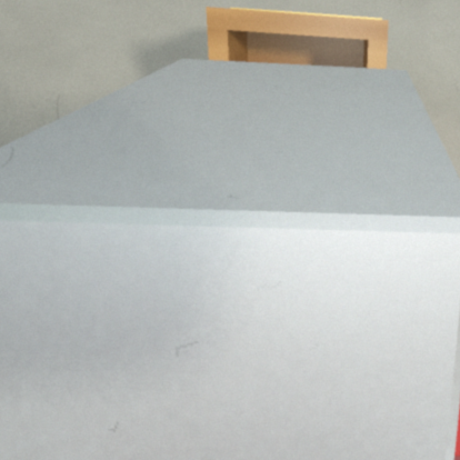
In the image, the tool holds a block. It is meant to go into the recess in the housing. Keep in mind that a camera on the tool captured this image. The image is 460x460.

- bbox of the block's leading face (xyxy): [189, 63, 400, 265]

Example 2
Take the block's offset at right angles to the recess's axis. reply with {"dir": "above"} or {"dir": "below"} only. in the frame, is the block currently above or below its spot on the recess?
{"dir": "below"}

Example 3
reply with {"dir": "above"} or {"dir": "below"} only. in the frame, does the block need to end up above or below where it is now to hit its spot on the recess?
{"dir": "above"}
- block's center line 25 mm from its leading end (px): x=287, y=212
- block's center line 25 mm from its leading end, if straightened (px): x=289, y=202
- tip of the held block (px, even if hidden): x=298, y=172
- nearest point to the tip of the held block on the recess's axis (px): x=271, y=158

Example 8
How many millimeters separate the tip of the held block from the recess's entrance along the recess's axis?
Unclear when looking along the axis: roughly 79 to 103 mm. A look from the side would settle it.
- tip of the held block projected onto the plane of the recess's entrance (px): x=315, y=116

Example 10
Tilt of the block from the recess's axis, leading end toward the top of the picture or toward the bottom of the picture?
up

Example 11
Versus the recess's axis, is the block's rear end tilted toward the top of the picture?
no

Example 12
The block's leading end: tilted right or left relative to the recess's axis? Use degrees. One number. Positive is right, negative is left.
1

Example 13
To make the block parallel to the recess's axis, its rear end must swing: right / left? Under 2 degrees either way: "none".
none
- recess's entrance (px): x=298, y=107

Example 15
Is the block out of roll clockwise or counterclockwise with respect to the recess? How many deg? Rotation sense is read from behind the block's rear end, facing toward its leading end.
1 degree counterclockwise
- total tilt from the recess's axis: 4 degrees
